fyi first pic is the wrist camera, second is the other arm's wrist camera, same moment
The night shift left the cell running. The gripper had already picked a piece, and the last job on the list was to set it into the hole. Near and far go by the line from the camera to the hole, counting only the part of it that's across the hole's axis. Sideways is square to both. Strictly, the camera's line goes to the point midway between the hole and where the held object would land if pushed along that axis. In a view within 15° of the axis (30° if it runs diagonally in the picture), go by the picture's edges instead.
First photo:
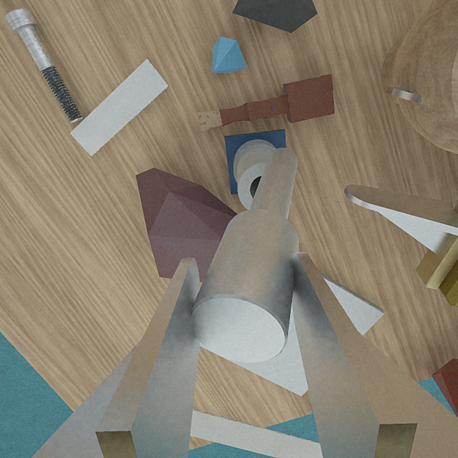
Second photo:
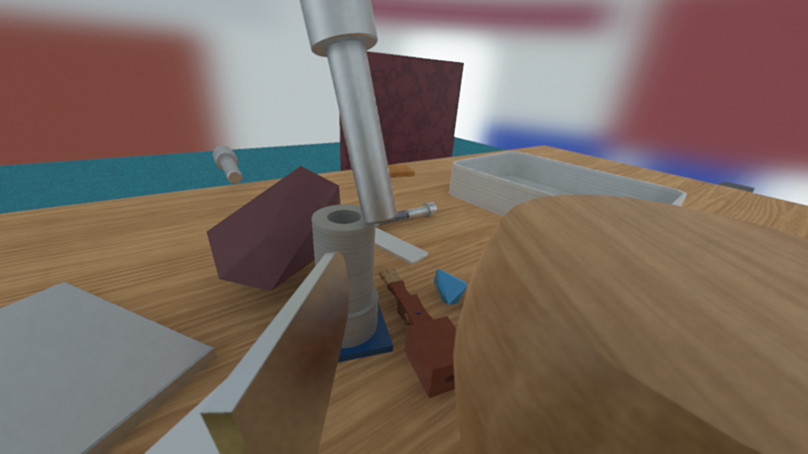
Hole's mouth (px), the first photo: [264, 189]
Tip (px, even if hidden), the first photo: [282, 161]
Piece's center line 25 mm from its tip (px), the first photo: [275, 189]
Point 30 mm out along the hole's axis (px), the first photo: [271, 214]
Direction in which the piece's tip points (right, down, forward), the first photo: [0.24, -0.57, 0.79]
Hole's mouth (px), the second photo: [344, 216]
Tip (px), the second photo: [380, 219]
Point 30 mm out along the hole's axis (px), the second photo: [342, 132]
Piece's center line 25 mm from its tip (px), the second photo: [366, 148]
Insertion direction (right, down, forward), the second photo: [-0.07, 0.89, 0.44]
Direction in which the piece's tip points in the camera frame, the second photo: [0.18, 0.95, 0.27]
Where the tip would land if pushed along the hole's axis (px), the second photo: [380, 223]
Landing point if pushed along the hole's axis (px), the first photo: [282, 160]

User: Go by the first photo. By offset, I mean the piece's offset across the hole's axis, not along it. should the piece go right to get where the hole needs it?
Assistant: no

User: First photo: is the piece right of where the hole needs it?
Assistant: yes

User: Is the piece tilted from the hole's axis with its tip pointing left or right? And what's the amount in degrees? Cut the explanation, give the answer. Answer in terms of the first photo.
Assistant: 16 degrees right

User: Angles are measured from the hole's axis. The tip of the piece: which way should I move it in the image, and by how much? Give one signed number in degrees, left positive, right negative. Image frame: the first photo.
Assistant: 16°

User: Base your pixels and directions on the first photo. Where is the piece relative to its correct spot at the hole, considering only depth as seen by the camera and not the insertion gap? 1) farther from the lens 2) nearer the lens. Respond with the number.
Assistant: 2

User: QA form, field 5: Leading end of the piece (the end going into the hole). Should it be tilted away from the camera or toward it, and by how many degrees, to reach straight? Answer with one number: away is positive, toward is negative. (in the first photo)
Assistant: 5°

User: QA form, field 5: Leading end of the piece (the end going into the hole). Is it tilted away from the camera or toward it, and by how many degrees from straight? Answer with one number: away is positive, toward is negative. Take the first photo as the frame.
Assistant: -5°

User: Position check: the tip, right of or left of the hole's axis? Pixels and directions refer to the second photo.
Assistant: Right

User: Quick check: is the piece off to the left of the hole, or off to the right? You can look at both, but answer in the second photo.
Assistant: It's off to the right.
